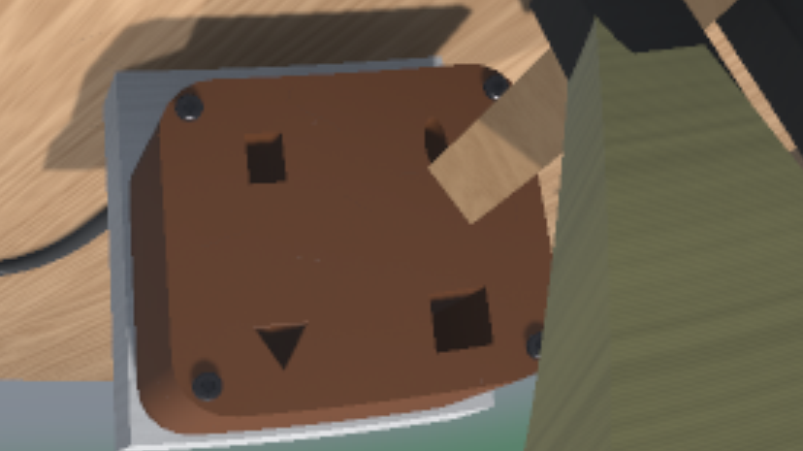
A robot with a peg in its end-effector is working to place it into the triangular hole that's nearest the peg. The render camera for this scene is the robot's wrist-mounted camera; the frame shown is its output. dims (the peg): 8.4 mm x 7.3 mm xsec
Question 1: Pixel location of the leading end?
(464, 184)
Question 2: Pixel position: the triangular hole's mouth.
(281, 339)
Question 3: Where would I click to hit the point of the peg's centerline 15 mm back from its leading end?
(518, 138)
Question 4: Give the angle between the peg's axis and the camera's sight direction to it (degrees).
28
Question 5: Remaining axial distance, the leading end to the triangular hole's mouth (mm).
76.1 mm
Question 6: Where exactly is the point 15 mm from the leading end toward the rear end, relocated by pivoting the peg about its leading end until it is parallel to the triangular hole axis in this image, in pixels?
(519, 140)
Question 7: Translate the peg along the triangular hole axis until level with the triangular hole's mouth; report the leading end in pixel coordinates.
(289, 313)
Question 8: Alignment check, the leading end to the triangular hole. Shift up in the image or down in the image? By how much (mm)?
4.5 mm down
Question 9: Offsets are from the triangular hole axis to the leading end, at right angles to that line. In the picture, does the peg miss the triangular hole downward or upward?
It misses upward in the picture.
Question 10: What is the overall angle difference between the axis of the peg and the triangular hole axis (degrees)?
1
